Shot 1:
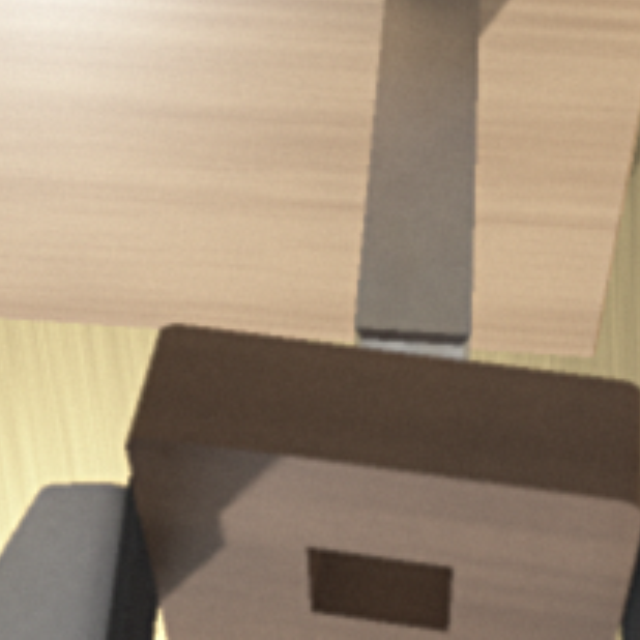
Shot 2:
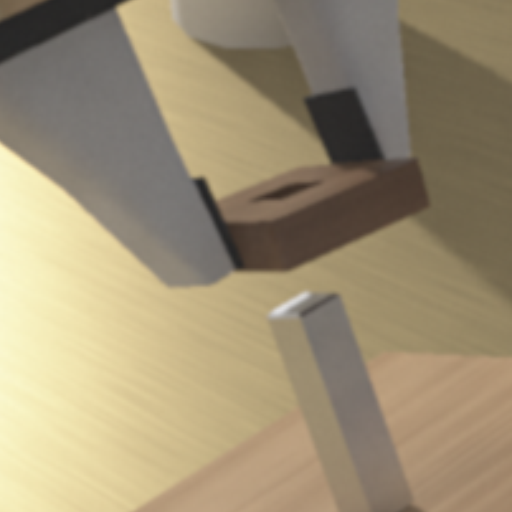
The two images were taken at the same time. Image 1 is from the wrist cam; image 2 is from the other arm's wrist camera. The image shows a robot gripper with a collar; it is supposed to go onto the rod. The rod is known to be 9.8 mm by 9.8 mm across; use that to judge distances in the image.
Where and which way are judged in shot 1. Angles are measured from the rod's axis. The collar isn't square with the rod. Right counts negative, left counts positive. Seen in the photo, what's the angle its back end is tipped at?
4.3°
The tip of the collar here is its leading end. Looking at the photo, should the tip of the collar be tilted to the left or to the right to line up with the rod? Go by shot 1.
To the left.
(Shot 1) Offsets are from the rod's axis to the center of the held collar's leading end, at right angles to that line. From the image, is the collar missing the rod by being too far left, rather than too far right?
Yes
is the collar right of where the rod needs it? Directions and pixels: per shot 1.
no
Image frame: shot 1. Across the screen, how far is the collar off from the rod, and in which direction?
0.7 mm to the left
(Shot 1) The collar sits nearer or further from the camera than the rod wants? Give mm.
Nearer, 5.2 mm.
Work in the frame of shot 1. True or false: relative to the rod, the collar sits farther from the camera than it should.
False
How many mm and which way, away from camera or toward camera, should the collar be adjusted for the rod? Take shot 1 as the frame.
5.2 mm away from the camera.
